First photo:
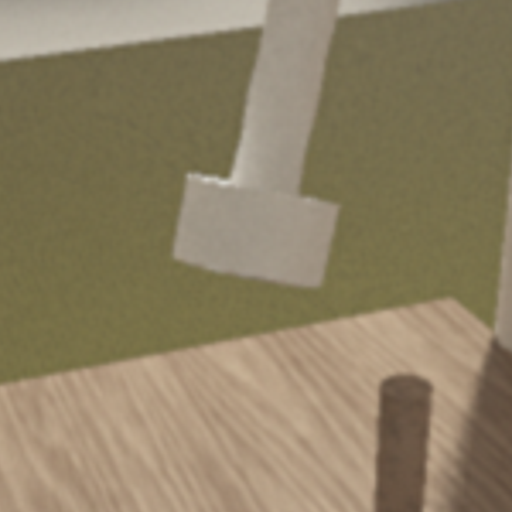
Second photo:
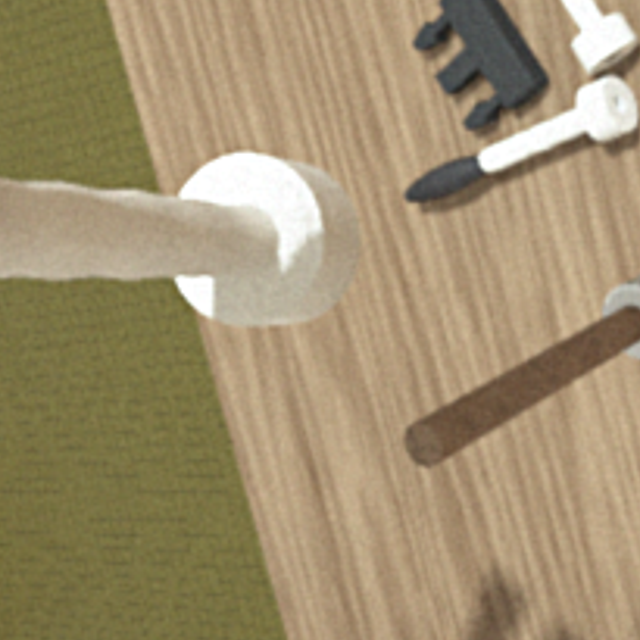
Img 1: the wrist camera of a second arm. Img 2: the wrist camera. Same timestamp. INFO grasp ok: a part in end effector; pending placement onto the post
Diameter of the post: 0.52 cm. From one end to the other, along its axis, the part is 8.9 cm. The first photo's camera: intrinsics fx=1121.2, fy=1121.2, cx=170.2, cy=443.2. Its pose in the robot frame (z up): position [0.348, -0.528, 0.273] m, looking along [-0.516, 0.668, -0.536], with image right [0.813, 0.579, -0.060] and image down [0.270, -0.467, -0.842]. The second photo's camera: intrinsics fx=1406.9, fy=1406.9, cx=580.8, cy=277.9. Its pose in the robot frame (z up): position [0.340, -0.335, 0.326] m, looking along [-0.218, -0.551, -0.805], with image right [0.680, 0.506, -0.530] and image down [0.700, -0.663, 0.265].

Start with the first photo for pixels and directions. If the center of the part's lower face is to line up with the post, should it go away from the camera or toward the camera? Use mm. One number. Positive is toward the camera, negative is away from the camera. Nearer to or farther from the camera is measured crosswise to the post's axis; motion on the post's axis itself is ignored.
19
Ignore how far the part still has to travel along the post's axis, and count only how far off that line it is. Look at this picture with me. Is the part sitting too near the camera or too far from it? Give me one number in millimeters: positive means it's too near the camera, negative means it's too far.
-19 mm
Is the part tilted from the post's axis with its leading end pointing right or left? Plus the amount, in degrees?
12° left
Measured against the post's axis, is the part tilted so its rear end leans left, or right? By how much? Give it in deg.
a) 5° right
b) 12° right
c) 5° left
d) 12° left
b
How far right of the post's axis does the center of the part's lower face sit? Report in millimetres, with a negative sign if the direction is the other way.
-17
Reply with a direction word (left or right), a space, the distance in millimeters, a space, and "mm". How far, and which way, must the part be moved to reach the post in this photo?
right 17 mm
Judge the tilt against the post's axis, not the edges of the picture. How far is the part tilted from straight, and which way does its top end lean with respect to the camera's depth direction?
20 degrees, top end away from the camera
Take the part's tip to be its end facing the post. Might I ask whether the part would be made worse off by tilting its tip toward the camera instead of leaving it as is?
Yes
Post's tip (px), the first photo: (406, 386)
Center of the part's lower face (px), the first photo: (246, 271)
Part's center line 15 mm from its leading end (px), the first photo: (275, 136)
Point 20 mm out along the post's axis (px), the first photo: (417, 191)
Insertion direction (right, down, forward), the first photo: [0.06, 0.84, 0.54]
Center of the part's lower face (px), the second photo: (287, 242)
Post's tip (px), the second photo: (422, 445)
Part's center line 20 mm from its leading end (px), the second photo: (185, 237)
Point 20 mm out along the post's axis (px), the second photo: (293, 520)
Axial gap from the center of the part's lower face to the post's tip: 4 mm
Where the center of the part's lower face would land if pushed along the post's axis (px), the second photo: (312, 233)
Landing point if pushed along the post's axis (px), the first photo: (247, 301)
